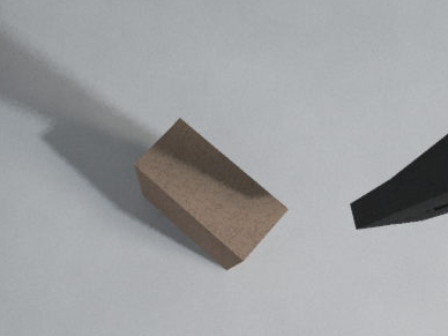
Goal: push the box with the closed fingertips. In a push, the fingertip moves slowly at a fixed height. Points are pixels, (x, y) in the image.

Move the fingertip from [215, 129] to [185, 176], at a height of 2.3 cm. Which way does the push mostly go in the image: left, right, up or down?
down

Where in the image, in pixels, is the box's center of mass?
[205, 201]

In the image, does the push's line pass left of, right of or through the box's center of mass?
Left of it

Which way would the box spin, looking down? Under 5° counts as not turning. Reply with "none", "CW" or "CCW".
CCW
